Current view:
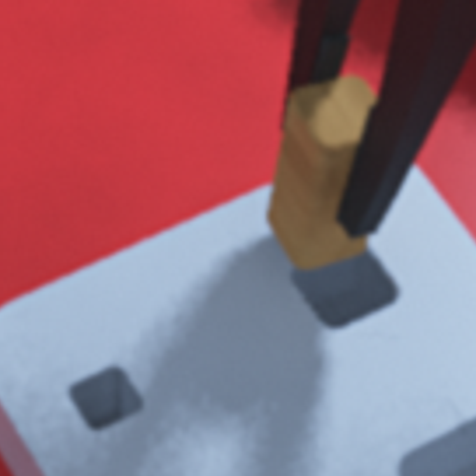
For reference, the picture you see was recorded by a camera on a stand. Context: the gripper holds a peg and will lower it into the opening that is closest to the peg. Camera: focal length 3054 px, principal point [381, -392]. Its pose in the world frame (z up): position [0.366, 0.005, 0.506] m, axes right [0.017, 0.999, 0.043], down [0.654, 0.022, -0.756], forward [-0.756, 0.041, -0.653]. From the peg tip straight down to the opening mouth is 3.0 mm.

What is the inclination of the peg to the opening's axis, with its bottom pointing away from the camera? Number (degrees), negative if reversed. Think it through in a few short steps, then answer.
Bottom at [315, 233]
30 mm back along its center line: [338, 128]
If it were straight, that would be at [320, 135]
The difference has a component of 8.8 px away from the camera
At about 4.13 px/mm, that's 8.8 / 4.13 = 2.1 mm
Its rear end leans asin(2.1 / 30) = 4° that way, so its bottom points towards the camera
Final answer: -4

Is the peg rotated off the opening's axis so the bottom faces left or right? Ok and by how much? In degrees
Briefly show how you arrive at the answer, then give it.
Bottom at [315, 233]
30 mm back along its center line: [338, 128]
If it were straight, that would be at [320, 135]
The difference has a component of 17.5 px right
At about 5.27 px/mm, that's 17.5 / 5.27 = 3.3 mm
Its rear end leans asin(3.3 / 30) = 6° that way, so its bottom points left
Final answer: 6° left

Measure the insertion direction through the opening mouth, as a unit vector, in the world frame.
[0.00, 0.00, -1.00]

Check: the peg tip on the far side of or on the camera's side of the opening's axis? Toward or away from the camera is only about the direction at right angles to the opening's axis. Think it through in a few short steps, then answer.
Bottom at [315, 233], opening at [345, 283]
Gap along the axis ≈ 3.0 mm
Pushed straight in, it lands at [315, 243]
Its miss has a component of 38.7 px away from the camera
Scale that way ≈ 4.17 px/mm
Offset = 38.7 / 4.17 = 9.3 mm
Final answer: far side

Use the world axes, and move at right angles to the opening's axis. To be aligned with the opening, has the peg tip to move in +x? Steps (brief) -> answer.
Move right ≈ 6.3 mm, along [0.05, 1.00, 0.00]
Move away from the camera ≈ -9.3 mm, along [-1.00, 0.05, 0.00]
x: 6.3 × 0.05 + -9.3 × -1.0 = 9.6 mm
Final answer: yes

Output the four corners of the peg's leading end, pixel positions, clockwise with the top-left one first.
[264, 216], [332, 196], [367, 251], [299, 272]

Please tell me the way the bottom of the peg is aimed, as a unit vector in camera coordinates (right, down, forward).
[-0.16, 0.79, 0.59]
